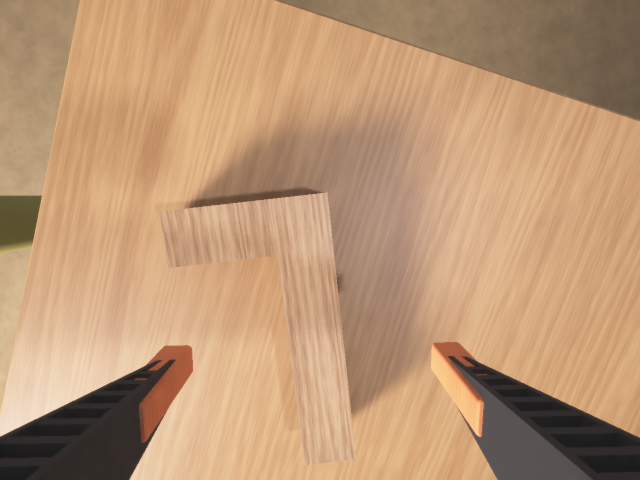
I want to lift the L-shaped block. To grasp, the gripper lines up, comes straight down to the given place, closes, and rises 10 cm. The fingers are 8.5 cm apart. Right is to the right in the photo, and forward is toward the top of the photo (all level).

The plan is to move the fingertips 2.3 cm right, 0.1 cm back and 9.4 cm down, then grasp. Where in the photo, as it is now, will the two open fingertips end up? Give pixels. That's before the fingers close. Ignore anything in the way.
(281, 288) and (415, 287)

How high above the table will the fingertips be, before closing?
0.5 cm

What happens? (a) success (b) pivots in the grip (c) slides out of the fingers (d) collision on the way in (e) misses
a
